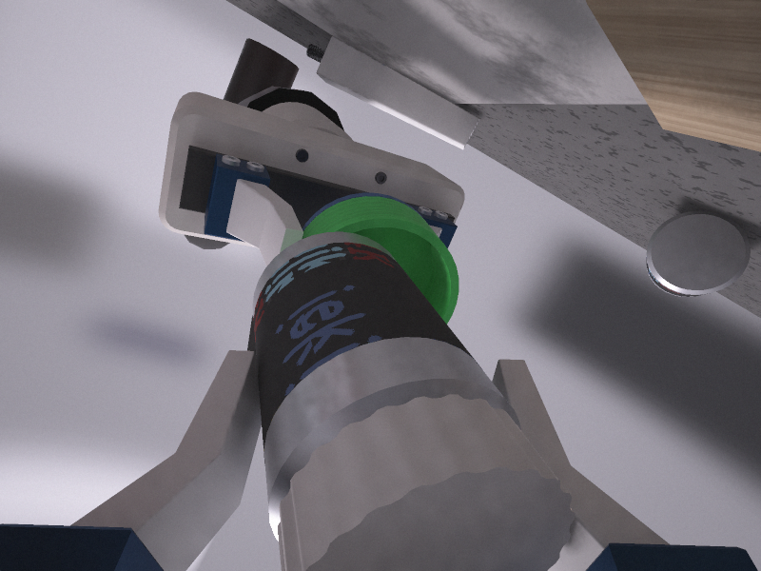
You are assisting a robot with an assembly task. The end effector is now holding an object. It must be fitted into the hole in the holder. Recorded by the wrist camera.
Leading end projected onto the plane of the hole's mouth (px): x=330, y=296
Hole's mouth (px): x=378, y=299
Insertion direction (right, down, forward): [-0.18, -0.47, 0.87]
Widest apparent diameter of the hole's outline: 152 px
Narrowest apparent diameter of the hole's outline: 130 px
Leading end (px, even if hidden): x=331, y=300
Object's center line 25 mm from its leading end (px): x=353, y=355

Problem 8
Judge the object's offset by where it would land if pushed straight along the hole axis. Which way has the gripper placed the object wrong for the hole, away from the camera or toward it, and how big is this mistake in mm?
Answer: Toward the camera, 5 mm.

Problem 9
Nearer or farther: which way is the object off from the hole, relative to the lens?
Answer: Nearer
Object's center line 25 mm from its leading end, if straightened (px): x=340, y=357
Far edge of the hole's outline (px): x=391, y=357

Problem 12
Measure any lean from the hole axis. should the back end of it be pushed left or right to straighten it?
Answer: left
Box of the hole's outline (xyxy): [301, 227, 450, 360]
